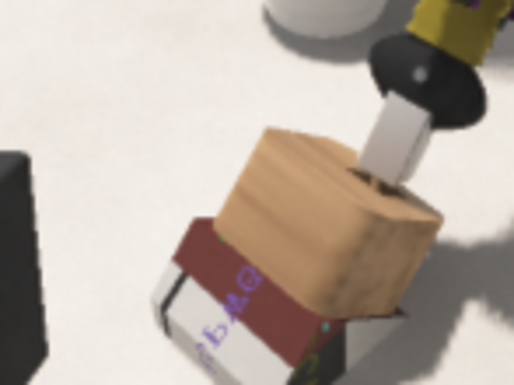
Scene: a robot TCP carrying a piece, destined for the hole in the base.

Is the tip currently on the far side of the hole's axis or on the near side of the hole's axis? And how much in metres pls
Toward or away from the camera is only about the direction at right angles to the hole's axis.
Can't tell exactly from this view: probably between 0.0050 m to the near side and 0.0070 m to the far side. I'd look again from closer, or from another side.

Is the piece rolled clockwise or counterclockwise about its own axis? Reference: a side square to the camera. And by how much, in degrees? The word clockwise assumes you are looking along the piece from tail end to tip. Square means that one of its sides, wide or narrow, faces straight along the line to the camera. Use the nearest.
Hard to tell from this view: probably between 38° clockwise and 4° clockwise. I'd look again from closer, or from another side.

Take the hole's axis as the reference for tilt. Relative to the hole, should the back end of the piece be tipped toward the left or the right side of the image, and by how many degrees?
Toward the right side, 3 degrees

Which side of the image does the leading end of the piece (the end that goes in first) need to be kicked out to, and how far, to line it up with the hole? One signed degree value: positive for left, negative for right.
3°

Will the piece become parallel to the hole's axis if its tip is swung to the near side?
Yes

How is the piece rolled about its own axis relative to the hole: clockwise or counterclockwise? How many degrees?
Can't tell exactly from this view: probably between 9° counterclockwise and 43° counterclockwise. A closer look or another angle would help.
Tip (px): (383, 172)
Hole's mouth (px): (377, 183)
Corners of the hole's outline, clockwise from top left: (346, 168), (372, 171), (408, 198), (383, 195)
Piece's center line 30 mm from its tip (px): (460, 13)
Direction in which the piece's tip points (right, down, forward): [-0.42, 0.88, 0.22]
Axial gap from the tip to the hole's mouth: 0.0022 m
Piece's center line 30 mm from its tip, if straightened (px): (471, 16)
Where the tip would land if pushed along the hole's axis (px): (377, 183)
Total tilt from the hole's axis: 8°
